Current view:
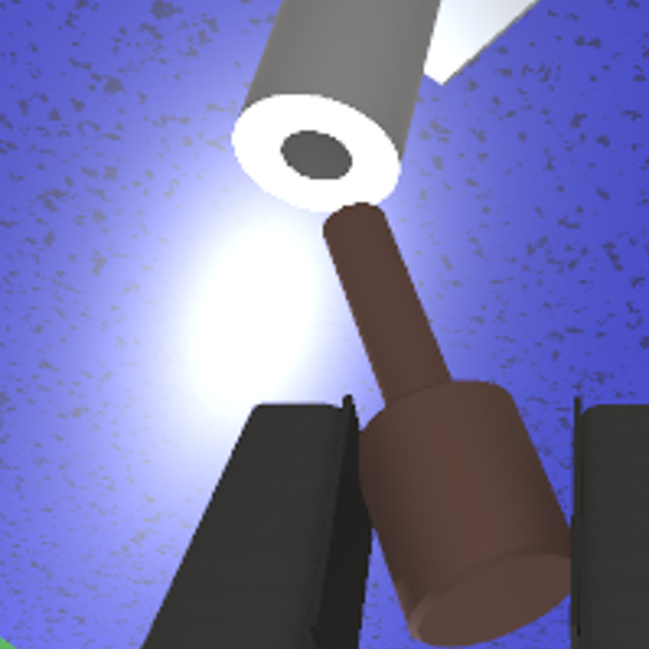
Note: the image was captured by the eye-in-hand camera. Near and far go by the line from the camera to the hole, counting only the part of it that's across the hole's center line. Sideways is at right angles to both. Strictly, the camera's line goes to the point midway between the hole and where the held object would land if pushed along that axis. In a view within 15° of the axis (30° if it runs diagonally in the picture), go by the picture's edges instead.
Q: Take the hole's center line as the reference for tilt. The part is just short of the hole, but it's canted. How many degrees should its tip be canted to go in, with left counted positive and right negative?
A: -26°
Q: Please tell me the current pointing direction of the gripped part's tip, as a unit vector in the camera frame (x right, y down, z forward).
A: [-0.39, -0.75, 0.54]
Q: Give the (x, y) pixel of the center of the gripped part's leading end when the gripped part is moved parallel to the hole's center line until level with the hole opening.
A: [366, 172]
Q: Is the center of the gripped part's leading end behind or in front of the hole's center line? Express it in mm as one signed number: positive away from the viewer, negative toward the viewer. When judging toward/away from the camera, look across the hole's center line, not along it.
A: +0.2
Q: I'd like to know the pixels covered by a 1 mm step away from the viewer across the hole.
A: 8.1
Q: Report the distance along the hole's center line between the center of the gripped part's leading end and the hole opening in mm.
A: 5.7 mm
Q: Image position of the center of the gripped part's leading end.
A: [353, 223]
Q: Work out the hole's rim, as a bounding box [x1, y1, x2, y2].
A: [280, 130, 352, 181]
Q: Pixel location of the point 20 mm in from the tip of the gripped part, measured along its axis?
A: [428, 417]
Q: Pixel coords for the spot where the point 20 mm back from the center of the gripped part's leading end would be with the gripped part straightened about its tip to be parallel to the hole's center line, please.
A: [298, 429]
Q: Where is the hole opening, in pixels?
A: [316, 156]
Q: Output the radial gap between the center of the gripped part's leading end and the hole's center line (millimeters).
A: 4.3
